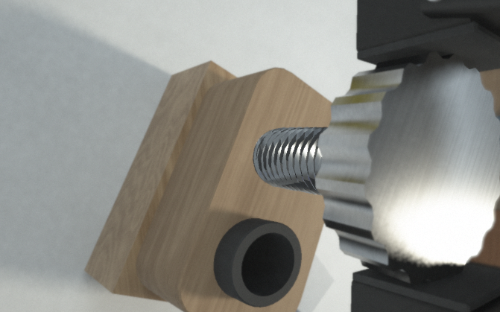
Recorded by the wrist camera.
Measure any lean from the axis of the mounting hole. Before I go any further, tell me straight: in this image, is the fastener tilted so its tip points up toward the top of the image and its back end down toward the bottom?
Yes
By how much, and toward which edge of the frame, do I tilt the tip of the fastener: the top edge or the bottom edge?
4° toward the bottom edge
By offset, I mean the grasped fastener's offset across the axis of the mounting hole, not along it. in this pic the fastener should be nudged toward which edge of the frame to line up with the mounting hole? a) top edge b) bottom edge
b
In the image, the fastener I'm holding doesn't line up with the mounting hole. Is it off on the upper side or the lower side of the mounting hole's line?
upper
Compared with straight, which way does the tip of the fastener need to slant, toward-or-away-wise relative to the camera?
Toward the camera
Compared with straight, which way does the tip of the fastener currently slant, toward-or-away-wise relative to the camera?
Away from the camera
